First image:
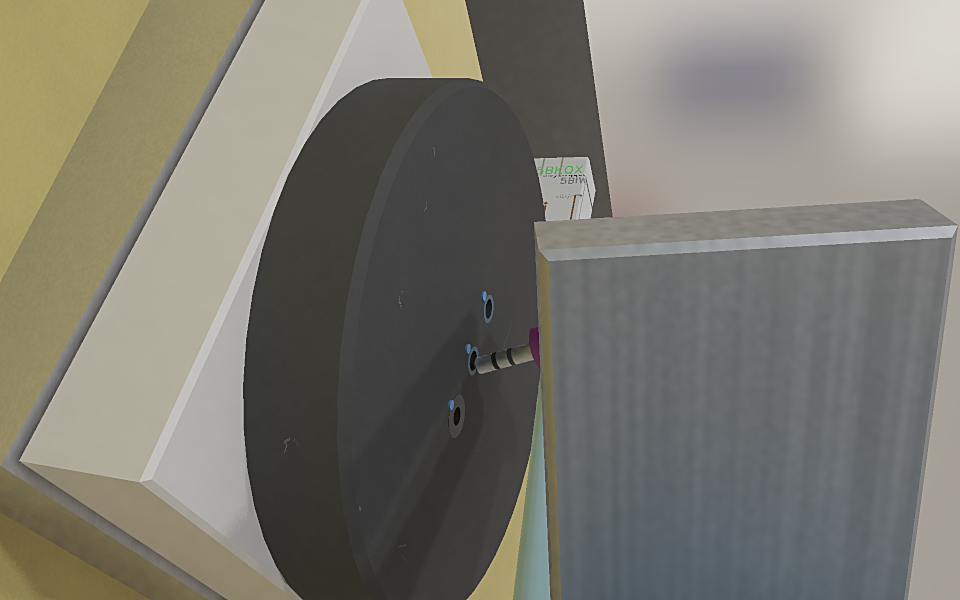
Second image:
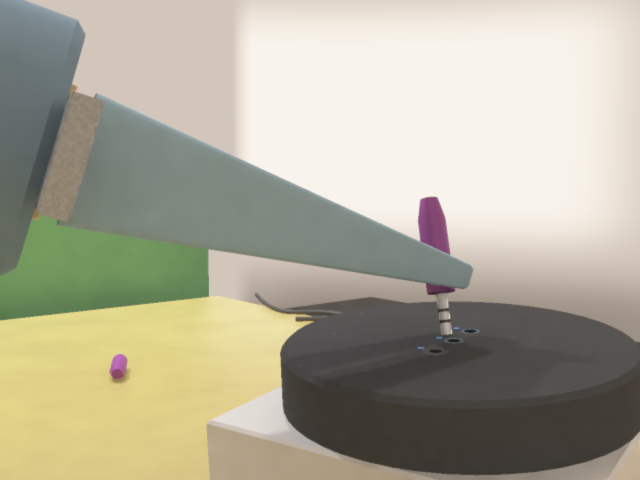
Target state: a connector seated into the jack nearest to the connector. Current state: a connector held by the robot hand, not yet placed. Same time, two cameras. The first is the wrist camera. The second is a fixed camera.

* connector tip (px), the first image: [477, 366]
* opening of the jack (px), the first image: [473, 360]
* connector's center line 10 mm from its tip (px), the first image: [520, 354]
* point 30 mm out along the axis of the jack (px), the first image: [615, 376]
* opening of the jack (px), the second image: [453, 340]
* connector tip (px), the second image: [447, 336]
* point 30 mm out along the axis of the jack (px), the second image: [452, 247]
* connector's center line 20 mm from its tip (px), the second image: [438, 274]
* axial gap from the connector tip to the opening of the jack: 2 mm
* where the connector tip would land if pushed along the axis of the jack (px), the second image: [447, 341]
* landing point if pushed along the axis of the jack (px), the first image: [469, 365]

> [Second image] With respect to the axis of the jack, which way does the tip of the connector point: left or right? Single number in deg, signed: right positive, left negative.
+7

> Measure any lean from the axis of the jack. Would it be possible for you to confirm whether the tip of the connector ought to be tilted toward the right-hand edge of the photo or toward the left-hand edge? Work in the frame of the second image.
It ought to be tilted toward the left-hand edge.

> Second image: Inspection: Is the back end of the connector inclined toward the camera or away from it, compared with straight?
The back end is inclined 19° away from the camera.

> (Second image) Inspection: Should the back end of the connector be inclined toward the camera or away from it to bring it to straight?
The back end should be inclined 19° toward the camera.

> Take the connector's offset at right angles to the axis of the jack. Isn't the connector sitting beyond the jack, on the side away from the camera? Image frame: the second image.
No
